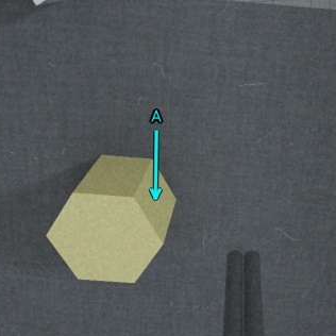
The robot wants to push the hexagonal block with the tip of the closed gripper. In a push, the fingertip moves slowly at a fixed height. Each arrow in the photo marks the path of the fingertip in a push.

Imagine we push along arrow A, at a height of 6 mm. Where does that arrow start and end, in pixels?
From [156, 131] to [155, 198]

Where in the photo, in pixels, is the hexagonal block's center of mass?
[117, 215]

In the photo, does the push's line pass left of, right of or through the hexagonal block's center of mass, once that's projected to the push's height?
Right of it

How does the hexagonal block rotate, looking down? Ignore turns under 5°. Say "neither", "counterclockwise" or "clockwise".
clockwise
